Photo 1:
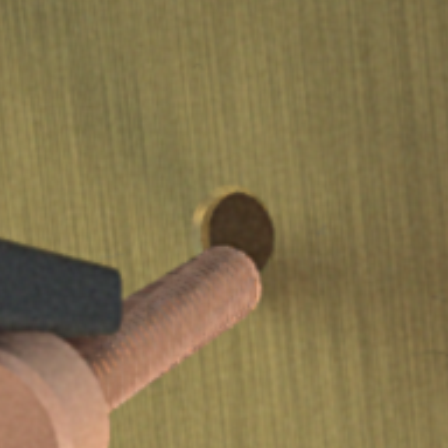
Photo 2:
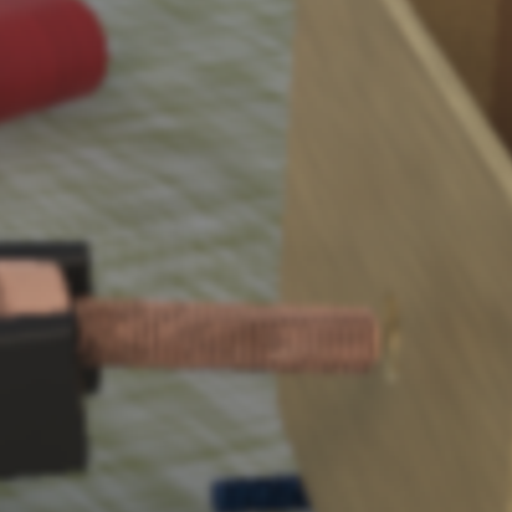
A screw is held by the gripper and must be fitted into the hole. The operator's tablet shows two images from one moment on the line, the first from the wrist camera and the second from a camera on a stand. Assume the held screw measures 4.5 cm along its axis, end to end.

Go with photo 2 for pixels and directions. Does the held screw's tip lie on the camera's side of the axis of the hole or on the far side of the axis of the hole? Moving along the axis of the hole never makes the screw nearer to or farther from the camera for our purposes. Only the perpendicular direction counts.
camera's side
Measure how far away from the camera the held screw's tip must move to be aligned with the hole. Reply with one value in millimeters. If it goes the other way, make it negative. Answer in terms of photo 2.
5
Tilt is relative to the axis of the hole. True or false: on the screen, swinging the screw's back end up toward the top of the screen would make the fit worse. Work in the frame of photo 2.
True
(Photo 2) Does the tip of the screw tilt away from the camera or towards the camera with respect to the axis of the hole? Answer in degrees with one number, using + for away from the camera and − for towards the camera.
12
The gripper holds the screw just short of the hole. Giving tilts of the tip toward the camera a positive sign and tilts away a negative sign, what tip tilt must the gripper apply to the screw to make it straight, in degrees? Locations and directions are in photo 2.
+12°
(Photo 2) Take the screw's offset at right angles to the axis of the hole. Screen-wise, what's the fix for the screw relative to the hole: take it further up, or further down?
Take it further up on the screen.
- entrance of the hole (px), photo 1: (232, 236)
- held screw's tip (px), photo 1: (227, 282)
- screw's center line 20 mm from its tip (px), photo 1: (135, 341)
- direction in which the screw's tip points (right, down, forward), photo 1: [0.41, -0.35, 0.84]
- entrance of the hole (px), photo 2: (390, 336)
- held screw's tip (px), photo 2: (367, 341)
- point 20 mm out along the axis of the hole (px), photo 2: (220, 338)
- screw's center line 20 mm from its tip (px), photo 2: (204, 336)
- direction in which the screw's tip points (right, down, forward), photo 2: [0.91, 0.06, 0.41]
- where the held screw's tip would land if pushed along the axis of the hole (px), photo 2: (398, 341)
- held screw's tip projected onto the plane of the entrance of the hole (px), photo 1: (247, 278)
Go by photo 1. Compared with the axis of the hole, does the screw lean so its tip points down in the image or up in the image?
up
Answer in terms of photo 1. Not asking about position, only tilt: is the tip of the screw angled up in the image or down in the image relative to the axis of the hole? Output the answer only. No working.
up
